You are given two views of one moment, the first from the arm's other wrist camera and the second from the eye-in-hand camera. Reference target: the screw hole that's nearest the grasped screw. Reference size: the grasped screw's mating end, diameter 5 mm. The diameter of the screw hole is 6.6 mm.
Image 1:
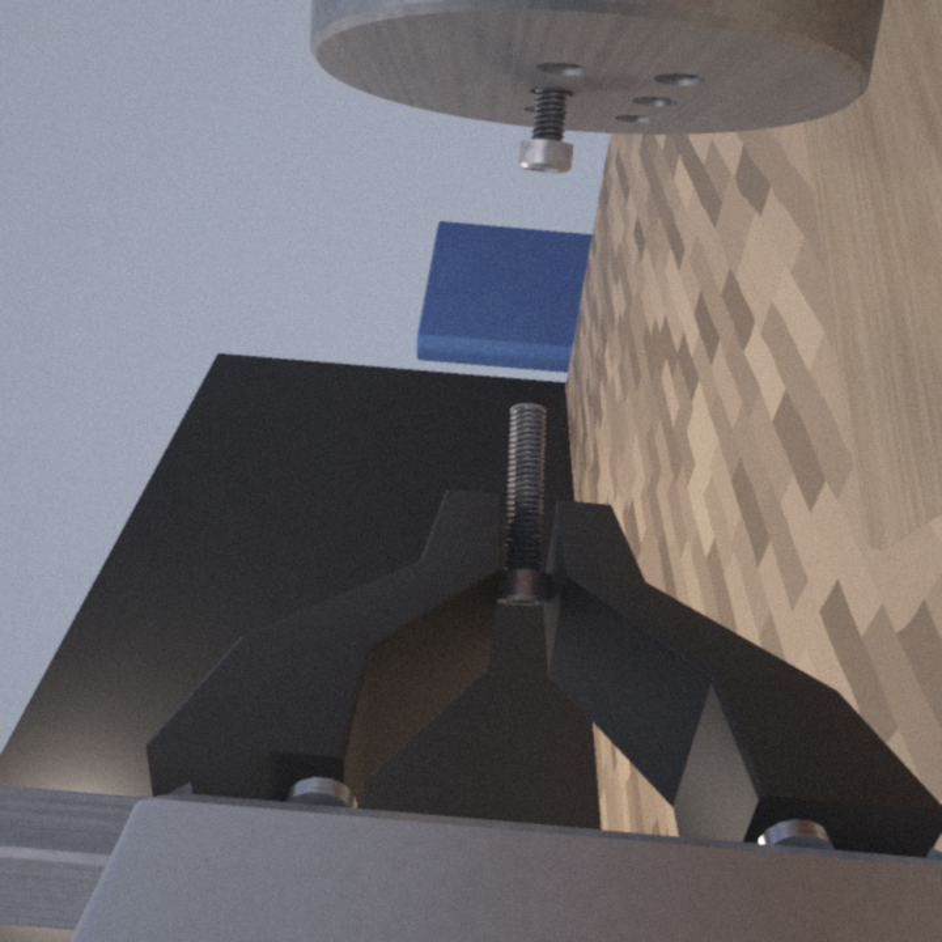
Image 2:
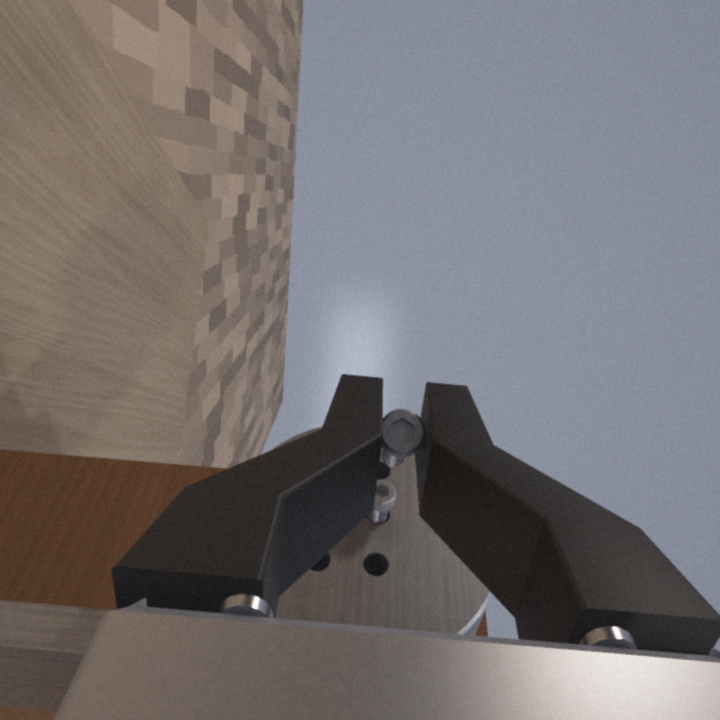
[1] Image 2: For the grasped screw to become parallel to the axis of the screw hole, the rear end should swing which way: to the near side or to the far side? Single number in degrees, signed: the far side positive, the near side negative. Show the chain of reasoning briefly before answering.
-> If it were straight, the grasped screw would be seen about 40° from end-on
It's seen about 9° from end-on
Its rear end leans 40 - 9 = 31° to the near side, so its tip points to the far side
=> 31
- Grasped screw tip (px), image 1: (528, 409)
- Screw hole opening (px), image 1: (562, 69)
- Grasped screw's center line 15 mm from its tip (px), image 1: (524, 515)
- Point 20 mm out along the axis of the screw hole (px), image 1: (545, 234)
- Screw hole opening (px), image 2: (376, 564)
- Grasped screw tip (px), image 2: (393, 455)
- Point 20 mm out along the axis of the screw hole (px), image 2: (383, 519)
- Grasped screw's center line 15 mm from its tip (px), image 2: (397, 442)
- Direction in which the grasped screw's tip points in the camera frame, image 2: [-0.01, 0.31, 0.95]
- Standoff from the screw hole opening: 43.3 mm
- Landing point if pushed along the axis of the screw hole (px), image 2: (375, 564)
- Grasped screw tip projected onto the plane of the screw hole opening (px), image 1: (562, 69)
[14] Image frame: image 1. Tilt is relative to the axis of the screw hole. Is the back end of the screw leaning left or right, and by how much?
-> Right, 4°
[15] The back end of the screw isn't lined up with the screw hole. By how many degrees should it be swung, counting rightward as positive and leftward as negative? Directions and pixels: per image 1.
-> -4°
